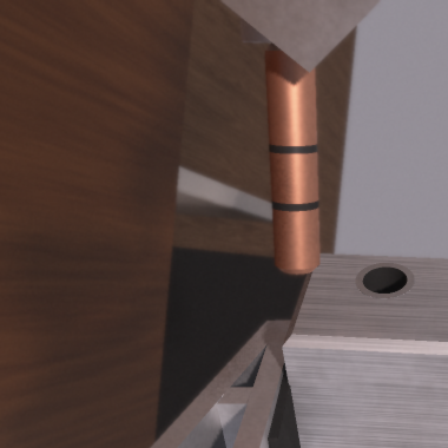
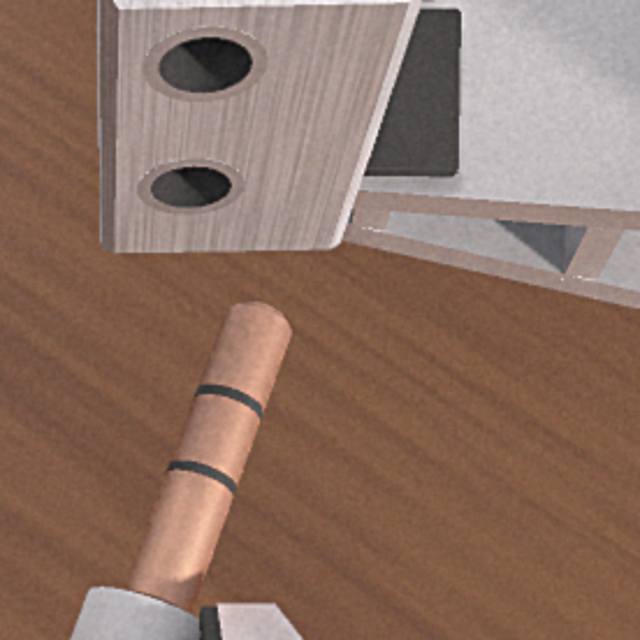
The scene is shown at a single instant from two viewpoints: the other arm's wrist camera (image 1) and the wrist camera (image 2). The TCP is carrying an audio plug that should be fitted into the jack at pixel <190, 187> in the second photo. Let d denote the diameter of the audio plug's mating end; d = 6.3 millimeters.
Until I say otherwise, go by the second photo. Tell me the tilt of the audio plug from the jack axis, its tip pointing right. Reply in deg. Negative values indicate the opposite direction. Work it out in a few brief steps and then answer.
Tip at (261, 314)
20 mm back along its center line: (189, 511)
If it were straight, that would be at (269, 524)
The difference has a component of 79.5 px left
At about 11.4 px/mm, that's 79.5 / 11.4 = 7.0 mm
Its back end leans asin(7.0 / 20) = 20° that way, so its tip points right
=> +20

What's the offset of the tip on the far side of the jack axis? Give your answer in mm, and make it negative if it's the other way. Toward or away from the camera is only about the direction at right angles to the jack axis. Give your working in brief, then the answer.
The second photo: tip at (261, 314), jack at (190, 187)
The first photo: tip at (297, 270), jack at (385, 280)
Let g be the gap along the axis, d the offset away from the second photo's camera, and s the offset to the right in the second photo
s ≈ 5.8 mm
In the second photo it looks 11.4 mm out along the axis: 0.87 g + 0.5 d - 0.01 s = 11.4
In the first photo it looks -12.2 mm across the axis (right is positive): -1.0 d - 0.05 s = -12.2
Solving: g = 6.3 mm, d = 11.9 mm
=> +11.9

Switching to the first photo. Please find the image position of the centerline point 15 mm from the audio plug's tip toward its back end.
(293, 162)

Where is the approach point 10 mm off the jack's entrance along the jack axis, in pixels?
(382, 224)

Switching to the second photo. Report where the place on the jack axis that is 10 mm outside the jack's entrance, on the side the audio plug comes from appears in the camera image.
(193, 296)

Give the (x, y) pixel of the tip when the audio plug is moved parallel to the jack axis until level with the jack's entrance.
(259, 249)

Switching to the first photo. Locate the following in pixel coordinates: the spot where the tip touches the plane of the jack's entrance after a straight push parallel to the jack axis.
(302, 305)

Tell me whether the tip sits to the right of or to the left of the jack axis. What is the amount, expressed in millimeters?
12.6 mm left

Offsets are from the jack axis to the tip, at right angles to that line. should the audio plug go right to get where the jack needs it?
yes

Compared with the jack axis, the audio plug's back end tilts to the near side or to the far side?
Far side

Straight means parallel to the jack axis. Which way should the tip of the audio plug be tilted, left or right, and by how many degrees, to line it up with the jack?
Right, 4 degrees
